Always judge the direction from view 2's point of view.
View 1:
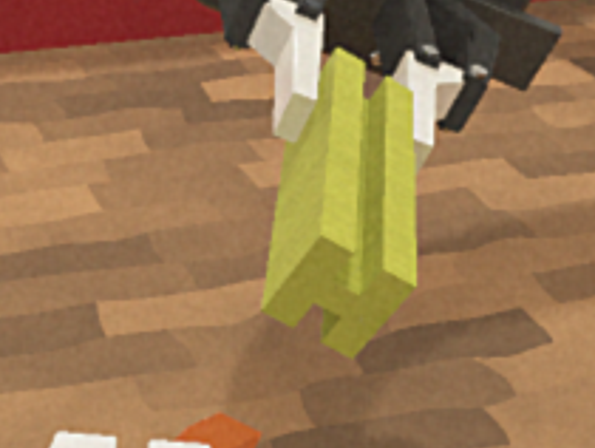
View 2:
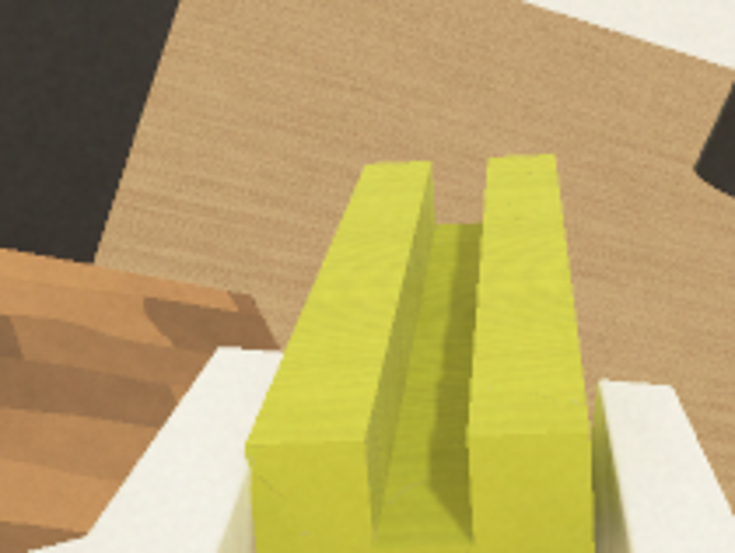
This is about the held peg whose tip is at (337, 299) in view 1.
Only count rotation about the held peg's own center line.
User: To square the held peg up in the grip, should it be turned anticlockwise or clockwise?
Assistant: clockwise
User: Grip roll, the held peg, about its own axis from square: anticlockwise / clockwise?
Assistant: anticlockwise
